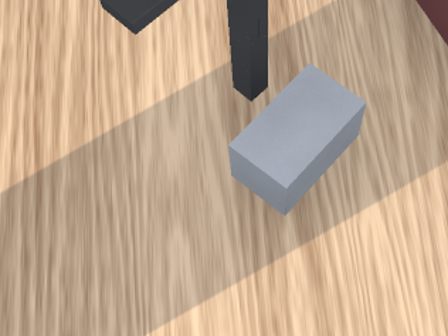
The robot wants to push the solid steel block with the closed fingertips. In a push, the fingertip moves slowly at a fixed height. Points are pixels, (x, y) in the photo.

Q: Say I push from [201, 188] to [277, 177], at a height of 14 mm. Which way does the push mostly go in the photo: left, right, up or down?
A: right

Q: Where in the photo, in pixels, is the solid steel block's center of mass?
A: [297, 139]

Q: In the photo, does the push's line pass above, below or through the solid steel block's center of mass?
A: Below it

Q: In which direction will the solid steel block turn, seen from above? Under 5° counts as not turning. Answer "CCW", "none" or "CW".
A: CCW
